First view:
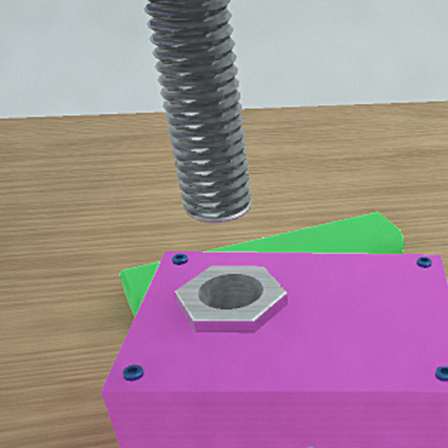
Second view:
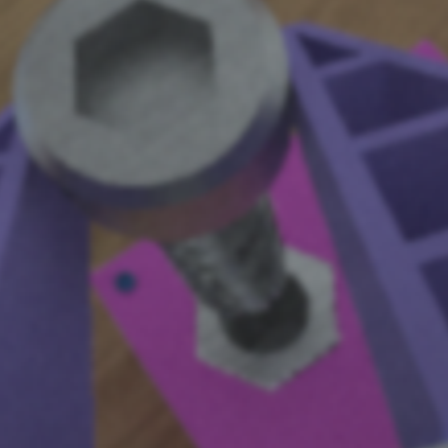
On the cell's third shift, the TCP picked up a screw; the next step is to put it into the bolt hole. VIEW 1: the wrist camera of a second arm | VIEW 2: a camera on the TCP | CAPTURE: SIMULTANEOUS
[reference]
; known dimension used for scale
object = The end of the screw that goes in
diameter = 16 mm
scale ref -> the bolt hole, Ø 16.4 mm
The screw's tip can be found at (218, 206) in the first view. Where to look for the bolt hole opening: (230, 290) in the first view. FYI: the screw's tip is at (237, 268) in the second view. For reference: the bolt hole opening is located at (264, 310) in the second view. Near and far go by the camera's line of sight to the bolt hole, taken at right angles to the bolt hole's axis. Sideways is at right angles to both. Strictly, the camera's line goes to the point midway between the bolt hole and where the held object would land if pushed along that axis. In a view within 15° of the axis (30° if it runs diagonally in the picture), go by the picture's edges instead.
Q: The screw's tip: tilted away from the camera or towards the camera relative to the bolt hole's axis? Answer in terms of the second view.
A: away

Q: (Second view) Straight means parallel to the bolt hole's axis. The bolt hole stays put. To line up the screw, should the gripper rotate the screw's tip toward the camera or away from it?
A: Rotate the tip 4.2° toward the camera.

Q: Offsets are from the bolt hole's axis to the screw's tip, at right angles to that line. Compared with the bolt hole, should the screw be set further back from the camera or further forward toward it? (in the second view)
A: Further forward

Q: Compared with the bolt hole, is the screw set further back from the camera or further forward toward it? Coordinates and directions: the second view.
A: Further back
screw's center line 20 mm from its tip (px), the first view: (205, 123)
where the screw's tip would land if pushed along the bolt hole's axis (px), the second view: (256, 305)
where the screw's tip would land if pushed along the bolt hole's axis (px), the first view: (229, 287)
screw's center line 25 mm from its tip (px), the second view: (216, 224)
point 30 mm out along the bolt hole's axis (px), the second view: (238, 260)
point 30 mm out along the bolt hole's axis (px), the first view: (215, 180)

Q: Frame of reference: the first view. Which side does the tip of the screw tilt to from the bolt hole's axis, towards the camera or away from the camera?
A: away

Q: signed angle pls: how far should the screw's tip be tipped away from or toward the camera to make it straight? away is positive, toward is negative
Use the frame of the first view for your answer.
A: -4.2°
